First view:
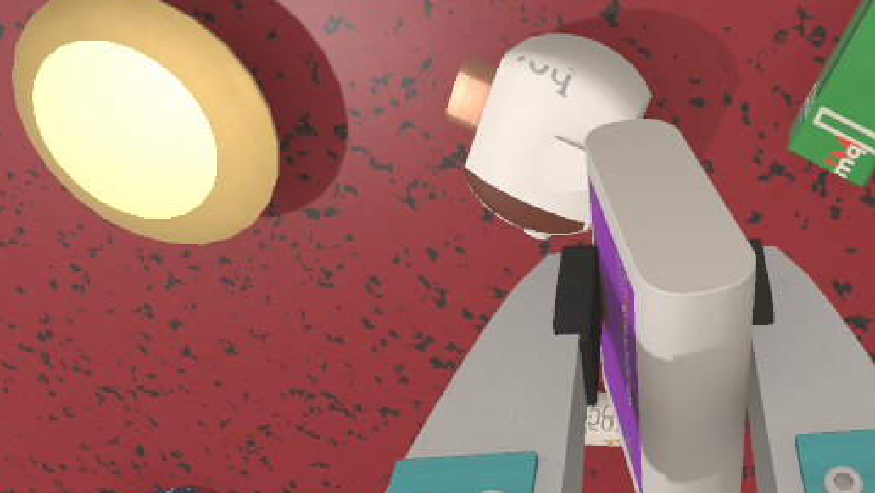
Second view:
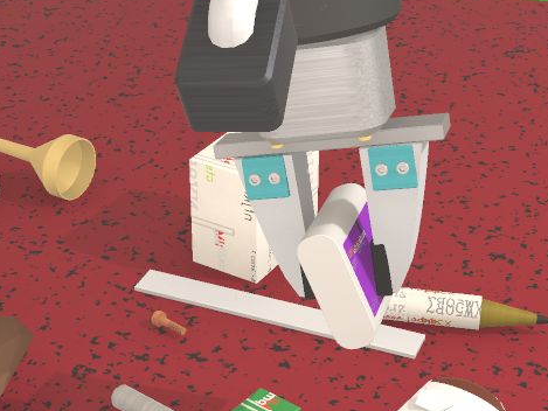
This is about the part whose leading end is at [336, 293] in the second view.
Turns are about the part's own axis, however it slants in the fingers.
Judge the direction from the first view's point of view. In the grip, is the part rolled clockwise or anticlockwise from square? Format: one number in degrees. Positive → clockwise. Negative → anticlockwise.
-15
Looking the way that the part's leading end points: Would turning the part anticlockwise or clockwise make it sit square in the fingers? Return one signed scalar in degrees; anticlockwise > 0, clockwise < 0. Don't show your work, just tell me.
15
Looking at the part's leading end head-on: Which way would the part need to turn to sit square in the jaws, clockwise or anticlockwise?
Clockwise
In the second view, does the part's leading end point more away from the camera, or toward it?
Toward
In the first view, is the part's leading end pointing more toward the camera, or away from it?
Toward
